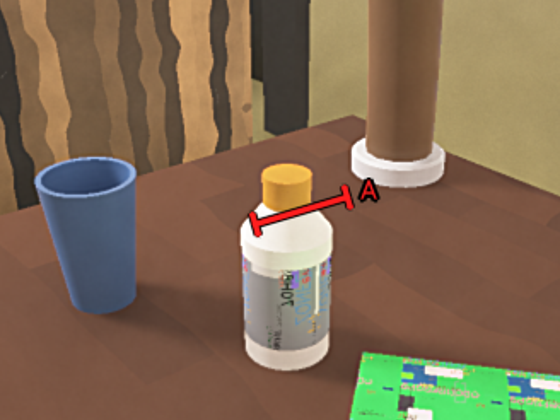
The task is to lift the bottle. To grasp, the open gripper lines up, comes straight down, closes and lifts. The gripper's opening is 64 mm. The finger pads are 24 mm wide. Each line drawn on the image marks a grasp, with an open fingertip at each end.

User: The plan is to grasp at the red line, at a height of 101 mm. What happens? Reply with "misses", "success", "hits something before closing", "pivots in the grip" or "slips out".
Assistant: success
